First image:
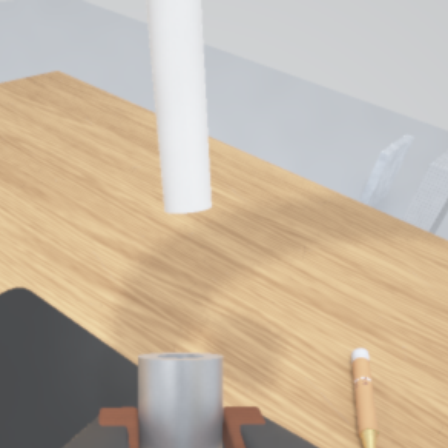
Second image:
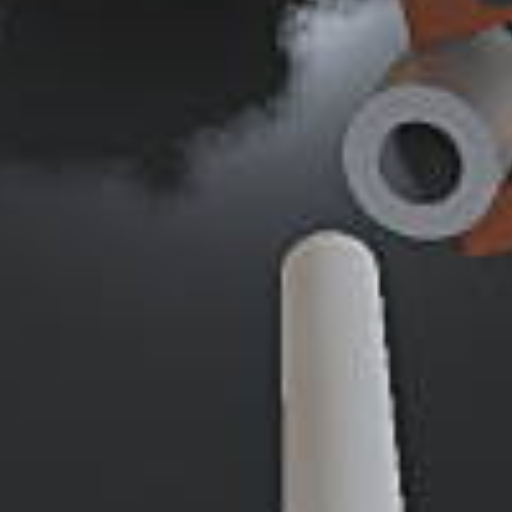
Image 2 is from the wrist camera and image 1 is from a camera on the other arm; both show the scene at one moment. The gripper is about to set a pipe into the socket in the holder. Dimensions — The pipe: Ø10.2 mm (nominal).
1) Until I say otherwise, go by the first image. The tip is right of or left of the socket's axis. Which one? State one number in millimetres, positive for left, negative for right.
-2
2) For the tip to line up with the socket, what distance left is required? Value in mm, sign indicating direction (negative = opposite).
2
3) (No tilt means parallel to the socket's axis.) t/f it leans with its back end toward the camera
true
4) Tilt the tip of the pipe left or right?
Left
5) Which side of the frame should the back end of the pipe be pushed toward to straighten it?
Right
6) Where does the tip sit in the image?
(187, 208)
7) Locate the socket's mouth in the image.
(180, 356)
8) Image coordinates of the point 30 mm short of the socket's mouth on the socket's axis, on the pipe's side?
(180, 217)
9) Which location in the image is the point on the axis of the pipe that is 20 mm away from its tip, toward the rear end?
(180, 105)
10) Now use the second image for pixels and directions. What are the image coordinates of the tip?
(329, 276)
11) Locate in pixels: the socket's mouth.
(420, 164)
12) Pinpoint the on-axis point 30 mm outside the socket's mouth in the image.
(341, 281)
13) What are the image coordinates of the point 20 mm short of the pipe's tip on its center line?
(335, 379)
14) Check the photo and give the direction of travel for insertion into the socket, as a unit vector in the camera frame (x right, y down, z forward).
[0.32, -0.62, 0.72]
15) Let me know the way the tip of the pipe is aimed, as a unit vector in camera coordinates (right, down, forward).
[-0.02, -0.66, 0.75]
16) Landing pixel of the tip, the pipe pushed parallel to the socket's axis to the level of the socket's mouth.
(414, 151)
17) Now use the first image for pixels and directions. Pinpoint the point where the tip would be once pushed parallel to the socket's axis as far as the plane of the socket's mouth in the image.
(187, 355)
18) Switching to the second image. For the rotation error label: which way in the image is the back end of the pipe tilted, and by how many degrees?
Right, 20°
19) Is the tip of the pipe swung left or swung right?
It's swung left.
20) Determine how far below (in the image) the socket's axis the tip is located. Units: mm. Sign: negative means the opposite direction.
-1
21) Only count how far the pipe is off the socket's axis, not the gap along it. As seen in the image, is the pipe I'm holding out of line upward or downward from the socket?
upward
